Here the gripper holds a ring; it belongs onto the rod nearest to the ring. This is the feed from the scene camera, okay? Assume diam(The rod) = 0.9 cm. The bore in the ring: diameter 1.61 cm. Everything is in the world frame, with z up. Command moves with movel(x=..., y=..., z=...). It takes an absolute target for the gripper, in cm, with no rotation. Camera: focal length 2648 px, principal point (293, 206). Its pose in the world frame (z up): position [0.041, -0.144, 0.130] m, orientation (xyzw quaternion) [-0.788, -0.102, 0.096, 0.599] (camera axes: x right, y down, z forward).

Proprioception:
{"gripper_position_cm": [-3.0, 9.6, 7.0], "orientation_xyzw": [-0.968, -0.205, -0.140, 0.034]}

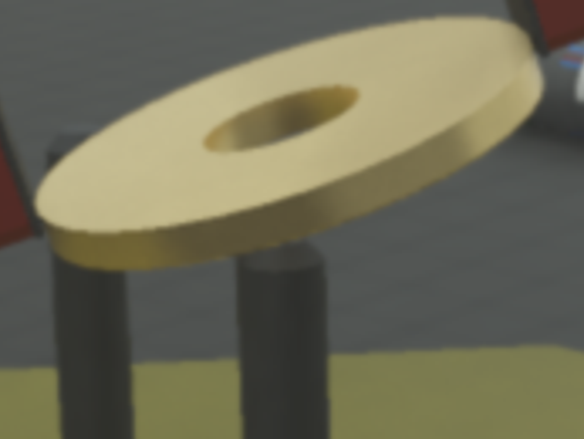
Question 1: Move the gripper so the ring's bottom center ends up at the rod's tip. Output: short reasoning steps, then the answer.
Now at [-3.0, 9.6, 7.0]
Move by [-0.2, 0.0, -0.8]
x: -3.0 - 0.2 = -3.2
y: 9.6 + 0.0 = 9.6
z: 7.0 - 0.8 = 6.2
So: movel(x=-3.2, y=9.6, z=6.2)
